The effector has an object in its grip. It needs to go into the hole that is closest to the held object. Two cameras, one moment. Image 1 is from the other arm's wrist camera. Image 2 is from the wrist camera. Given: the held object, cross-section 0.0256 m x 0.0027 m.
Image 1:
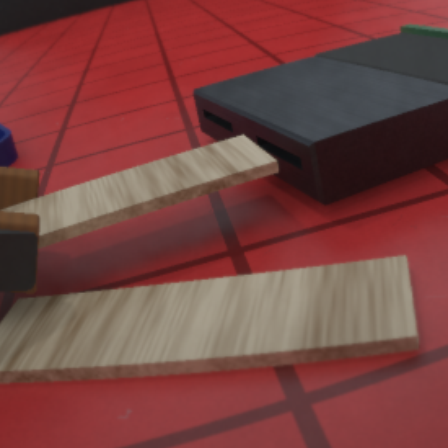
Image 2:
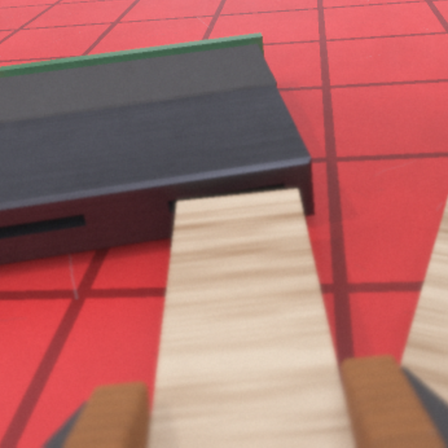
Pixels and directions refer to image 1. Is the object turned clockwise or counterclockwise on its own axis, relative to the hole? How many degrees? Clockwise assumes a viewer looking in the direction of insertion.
0°
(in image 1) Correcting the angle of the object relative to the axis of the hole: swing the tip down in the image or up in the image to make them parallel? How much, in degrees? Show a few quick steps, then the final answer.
Tip at (260, 151)
50 mm back along its center line: (57, 215)
If it were straight, that would be at (59, 222)
The difference has a component of 7.5 px up in the image
At about 4.56 px/mm, that's 7.5 / 4.56 = 1.6 mm
Its back end leans asin(1.6 / 50) = 2° that way, so its tip points down in the image
Answer: 2° up
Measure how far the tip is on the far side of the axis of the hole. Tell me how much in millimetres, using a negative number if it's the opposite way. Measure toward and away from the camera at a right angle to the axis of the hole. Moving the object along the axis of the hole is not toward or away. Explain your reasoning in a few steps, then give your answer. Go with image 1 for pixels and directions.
Image 1: tip at (260, 151), hole at (277, 151)
Image 2: tip at (238, 200), hole at (227, 197)
Let g be the gap along the axis, d the offset away from image 1's camera, and s the offset downward in image 1
s ≈ -1.3 mm
In image 1 it looks 3.9 mm out along the axis: 0.94 g + 0.35 d = 3.9
In image 2 it looks 2.2 mm across the axis (right is positive): -0.96 d + 0.27 s = 2.2
Solving: g = 5.1 mm, d = -2.7 mm
Answer: -2.7
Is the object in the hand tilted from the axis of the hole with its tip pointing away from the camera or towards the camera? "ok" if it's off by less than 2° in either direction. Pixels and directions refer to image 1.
Towards
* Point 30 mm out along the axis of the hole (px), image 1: (162, 191)
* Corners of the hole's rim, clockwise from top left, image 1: (255, 135), (300, 157), (302, 170), (258, 146)
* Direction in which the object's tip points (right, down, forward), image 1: [0.87, -0.29, 0.40]
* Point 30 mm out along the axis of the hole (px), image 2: (244, 284)
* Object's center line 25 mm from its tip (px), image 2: (241, 274)
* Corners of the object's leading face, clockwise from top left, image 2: (177, 201), (297, 188), (298, 199), (179, 212)
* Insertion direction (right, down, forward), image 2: [-0.14, -0.37, 0.92]
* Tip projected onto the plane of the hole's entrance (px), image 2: (235, 188)
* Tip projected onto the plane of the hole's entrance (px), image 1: (279, 145)
